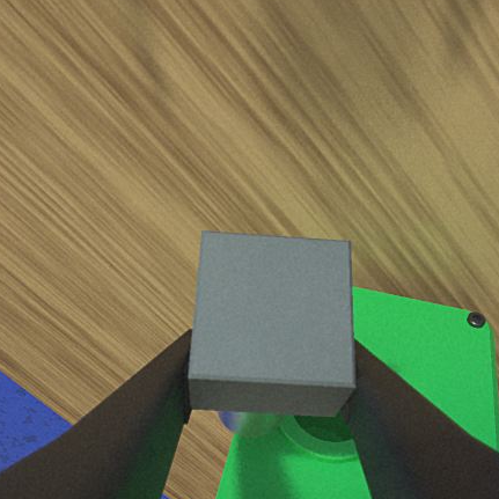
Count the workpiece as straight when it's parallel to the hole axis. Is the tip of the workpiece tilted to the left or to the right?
The tip is tilted to the left.

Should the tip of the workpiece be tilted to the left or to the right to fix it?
The tip should be tilted to the right.

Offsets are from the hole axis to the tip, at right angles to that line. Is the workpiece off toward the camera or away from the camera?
toward the camera

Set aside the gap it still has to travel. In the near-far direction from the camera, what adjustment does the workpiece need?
Move it farther from the camera.

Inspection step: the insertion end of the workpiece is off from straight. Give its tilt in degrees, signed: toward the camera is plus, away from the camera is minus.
-20°

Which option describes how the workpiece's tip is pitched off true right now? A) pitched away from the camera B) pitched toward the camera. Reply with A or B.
A

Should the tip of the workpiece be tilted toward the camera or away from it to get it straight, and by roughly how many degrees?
Toward the camera, 20°

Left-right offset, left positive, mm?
17.6 mm

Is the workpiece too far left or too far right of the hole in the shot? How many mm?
Left, 17.6 mm

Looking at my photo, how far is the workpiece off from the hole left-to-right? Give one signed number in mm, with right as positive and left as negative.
-17.6 mm
